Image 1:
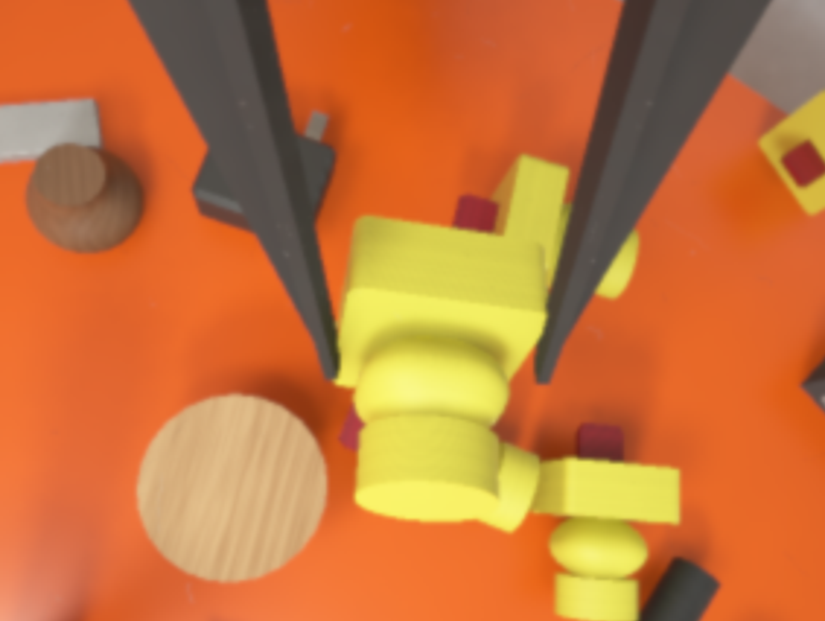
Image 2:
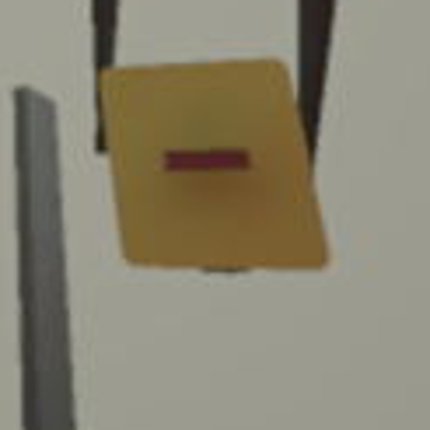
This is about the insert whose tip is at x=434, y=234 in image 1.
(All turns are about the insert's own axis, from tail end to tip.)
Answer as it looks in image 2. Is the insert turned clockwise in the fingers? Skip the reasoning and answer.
No
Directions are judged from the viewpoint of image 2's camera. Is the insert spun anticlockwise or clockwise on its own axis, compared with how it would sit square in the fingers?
Anticlockwise
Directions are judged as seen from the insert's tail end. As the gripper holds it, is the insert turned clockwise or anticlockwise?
Clockwise
